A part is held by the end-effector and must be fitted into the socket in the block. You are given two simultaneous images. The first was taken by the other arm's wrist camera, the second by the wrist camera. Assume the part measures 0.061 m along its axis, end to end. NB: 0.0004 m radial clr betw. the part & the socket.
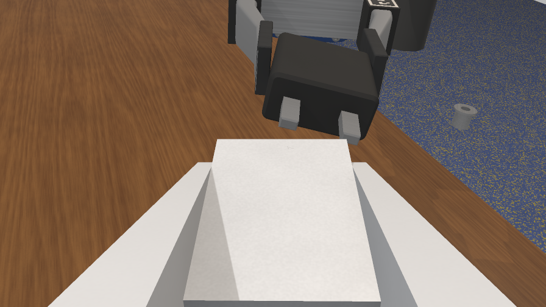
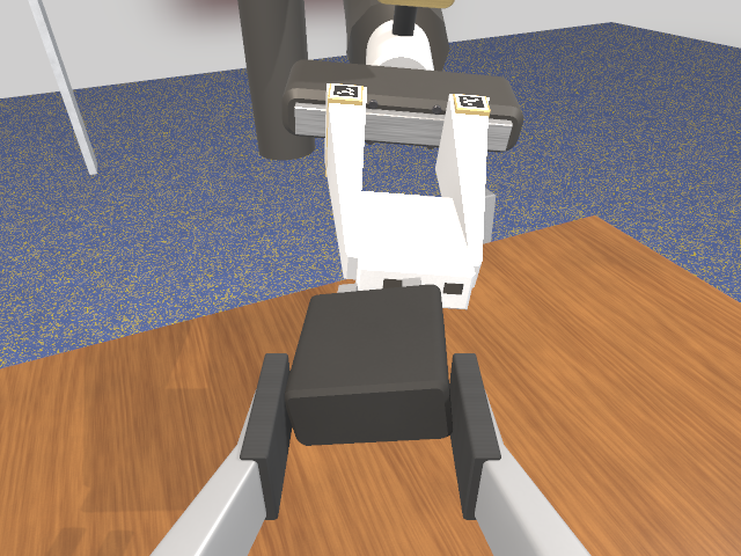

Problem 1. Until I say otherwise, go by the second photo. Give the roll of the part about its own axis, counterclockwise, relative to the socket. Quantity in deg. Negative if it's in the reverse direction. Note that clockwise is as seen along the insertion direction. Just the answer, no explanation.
14

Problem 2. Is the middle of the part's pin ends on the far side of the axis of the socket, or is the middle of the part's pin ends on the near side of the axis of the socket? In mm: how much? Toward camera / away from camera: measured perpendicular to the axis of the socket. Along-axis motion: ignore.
Near side, 7.1 mm

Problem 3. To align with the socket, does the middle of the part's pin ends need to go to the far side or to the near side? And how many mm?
Far side, 7.1 mm

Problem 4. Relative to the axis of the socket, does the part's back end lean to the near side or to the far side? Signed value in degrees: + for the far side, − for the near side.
-1

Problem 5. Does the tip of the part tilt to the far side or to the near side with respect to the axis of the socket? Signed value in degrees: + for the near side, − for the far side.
-1

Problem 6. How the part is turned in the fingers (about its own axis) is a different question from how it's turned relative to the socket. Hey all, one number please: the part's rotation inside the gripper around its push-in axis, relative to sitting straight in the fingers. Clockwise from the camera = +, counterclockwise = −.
-9°

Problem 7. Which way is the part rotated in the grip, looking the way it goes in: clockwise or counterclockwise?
counterclockwise

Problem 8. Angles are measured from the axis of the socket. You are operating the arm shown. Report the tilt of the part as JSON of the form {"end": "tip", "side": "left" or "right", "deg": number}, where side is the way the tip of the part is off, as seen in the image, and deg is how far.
{"end": "tip", "side": "right", "deg": 4}
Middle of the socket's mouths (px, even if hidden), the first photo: (272, 153)
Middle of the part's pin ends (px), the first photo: (319, 132)
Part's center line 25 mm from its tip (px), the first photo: (319, 98)
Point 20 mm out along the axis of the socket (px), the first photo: (273, 123)
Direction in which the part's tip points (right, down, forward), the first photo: [-0.08, 0.56, -0.83]
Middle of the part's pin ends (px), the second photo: (380, 285)
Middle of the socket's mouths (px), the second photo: (423, 286)
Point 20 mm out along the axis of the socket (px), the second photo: (428, 320)
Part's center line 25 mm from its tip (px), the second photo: (376, 330)
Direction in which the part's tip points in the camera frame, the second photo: [0.07, -0.54, 0.84]
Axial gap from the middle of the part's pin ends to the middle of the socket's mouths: 7.1 mm
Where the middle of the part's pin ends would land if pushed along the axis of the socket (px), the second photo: (380, 274)
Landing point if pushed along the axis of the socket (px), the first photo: (320, 143)

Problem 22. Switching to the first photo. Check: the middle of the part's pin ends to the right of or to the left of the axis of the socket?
Right

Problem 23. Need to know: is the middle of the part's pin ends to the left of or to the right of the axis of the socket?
Right

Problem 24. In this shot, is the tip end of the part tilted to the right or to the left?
It's tilted to the left.
